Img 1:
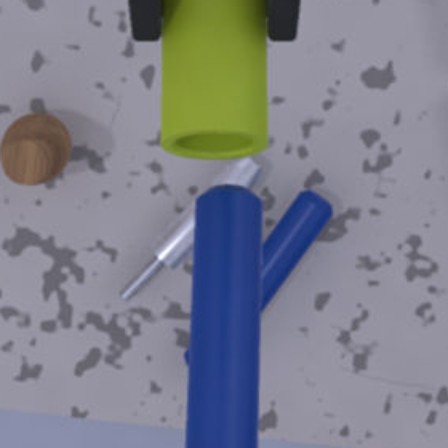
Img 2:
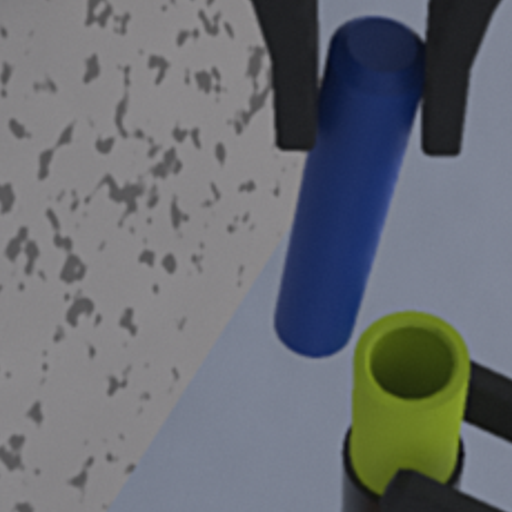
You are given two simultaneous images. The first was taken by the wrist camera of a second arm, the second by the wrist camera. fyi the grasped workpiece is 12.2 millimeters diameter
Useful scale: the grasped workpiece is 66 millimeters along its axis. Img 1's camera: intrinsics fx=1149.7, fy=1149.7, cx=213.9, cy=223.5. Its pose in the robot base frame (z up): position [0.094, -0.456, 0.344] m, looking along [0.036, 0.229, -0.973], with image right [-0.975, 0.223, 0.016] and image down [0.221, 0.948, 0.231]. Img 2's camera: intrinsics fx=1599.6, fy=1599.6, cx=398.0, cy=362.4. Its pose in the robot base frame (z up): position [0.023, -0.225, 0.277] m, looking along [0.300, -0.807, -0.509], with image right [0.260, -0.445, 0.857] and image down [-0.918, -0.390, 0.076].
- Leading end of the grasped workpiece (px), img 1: [229, 192]
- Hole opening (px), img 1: [214, 145]
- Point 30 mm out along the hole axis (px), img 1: [214, 323]
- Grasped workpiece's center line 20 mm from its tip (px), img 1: [226, 299]
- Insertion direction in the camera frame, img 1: [0.00, -0.98, 0.21]
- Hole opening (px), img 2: [411, 360]
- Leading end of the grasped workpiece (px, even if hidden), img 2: [312, 329]
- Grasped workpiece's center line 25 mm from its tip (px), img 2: [334, 239]
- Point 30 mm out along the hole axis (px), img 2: [421, 251]
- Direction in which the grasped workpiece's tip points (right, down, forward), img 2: [-0.17, 0.48, 0.86]
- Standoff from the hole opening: 4 mm
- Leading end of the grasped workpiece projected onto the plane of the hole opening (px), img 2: [312, 343]
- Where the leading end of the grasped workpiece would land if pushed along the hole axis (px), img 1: [229, 169]

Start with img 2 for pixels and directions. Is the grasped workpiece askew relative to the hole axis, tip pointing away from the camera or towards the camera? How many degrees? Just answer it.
1° away

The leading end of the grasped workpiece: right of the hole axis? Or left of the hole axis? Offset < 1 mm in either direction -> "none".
Left

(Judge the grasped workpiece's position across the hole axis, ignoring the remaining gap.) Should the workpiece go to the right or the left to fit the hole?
It should go to the right.

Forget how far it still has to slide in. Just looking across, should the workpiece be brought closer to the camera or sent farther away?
closer

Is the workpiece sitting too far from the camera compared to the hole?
Yes

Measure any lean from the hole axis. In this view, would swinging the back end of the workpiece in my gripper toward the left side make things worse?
No

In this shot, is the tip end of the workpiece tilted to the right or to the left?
It's tilted to the left.

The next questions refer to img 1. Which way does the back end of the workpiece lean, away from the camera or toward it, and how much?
Toward the camera, 7 degrees.

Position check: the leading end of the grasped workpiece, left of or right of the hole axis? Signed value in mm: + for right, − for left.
+3

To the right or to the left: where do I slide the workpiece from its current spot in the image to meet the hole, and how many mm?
To the left, 3 mm
